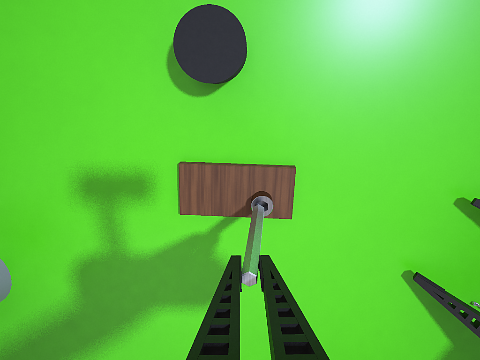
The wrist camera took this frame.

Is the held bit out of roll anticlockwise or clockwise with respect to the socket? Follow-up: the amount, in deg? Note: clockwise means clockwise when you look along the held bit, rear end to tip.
anticlockwise, 3°

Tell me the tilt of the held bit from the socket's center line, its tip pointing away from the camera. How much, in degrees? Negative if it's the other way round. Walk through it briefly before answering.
Tip at [258, 209]
50 mm back along its center line: [253, 247]
If it were straight, that would be at [260, 242]
The difference has a component of 4.1 px further from the camera
At about 1.62 px/mm, that's 4.1 / 1.62 = 2.5 mm
Its rear end leans asin(2.5 / 50) = 3° that way, so its tip points nearer to the camera
Answer: -3
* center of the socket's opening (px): [262, 206]
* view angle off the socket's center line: 21°
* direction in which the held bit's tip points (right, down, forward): [0.12, -0.33, 0.94]
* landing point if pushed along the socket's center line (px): [258, 207]
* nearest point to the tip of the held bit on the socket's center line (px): [262, 209]
